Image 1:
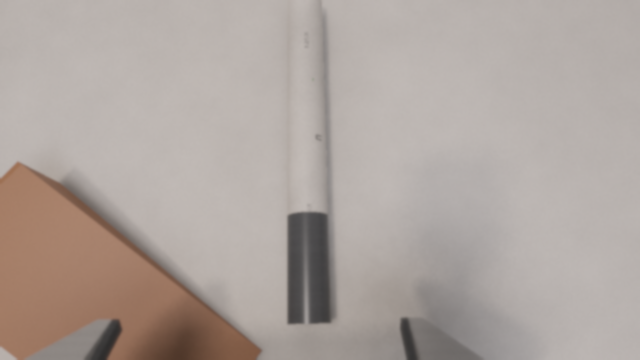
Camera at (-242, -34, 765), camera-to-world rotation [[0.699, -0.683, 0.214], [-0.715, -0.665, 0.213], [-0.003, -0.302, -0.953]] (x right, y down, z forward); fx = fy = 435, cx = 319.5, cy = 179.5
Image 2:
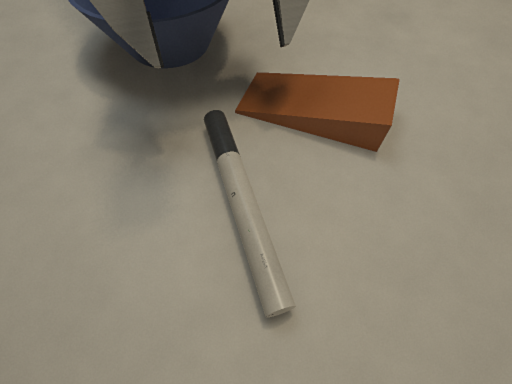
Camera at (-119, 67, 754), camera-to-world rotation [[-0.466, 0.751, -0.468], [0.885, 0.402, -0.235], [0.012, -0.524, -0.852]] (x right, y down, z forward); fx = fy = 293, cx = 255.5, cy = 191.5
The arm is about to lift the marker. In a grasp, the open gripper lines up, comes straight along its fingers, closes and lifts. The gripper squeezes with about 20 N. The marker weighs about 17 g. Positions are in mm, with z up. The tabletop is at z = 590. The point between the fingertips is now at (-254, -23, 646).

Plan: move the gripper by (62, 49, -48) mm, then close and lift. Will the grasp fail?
No

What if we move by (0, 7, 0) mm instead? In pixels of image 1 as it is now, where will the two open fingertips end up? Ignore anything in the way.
(105, 304) and (380, 302)
